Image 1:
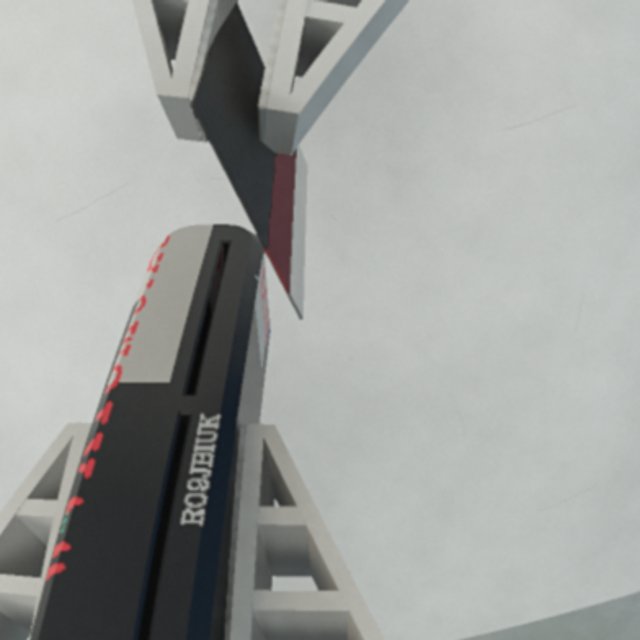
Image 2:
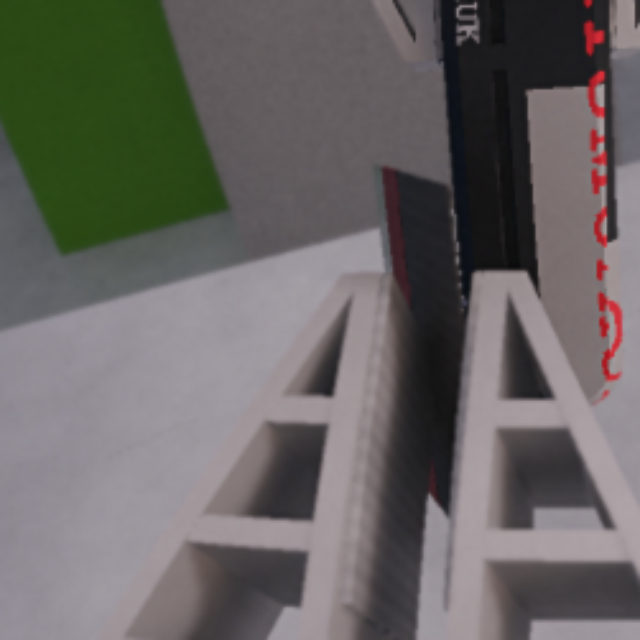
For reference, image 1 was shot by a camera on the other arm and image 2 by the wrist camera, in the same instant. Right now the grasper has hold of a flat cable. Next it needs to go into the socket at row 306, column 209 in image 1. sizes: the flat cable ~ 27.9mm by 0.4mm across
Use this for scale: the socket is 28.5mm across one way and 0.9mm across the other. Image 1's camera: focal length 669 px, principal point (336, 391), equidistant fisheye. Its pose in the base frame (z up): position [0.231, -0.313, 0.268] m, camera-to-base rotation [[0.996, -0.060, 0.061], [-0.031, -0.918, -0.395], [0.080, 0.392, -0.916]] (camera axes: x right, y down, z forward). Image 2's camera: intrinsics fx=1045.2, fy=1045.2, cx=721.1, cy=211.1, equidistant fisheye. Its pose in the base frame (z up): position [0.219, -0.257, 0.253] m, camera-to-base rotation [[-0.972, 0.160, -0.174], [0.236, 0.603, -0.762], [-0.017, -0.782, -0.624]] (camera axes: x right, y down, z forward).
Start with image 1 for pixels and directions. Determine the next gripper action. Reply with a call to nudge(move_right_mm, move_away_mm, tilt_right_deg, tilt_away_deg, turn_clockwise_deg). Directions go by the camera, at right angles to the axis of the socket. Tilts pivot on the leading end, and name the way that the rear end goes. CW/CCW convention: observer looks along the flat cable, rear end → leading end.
nudge(-11.7, -4.4, 18, 6, 0)

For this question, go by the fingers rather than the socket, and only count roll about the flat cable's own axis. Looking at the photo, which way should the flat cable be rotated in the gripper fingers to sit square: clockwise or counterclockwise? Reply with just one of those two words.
clockwise
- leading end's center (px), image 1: (304, 232)
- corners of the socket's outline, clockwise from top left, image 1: (222, 242), (229, 241), (194, 391), (185, 391)
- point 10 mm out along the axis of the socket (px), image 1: (198, 233)
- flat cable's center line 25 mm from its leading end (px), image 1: (219, 46)
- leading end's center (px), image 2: (393, 321)
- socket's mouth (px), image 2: (508, 226)
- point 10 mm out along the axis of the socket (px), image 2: (511, 260)
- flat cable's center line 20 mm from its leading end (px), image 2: (449, 376)
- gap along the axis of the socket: 6 mm
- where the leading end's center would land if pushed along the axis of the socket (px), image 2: (398, 297)
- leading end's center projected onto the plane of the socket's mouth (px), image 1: (305, 275)

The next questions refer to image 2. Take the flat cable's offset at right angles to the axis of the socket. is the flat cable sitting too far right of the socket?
no

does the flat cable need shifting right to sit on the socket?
yes

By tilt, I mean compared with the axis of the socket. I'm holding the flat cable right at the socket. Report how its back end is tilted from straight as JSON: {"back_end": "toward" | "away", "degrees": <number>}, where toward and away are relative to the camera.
{"back_end": "toward", "degrees": 12}
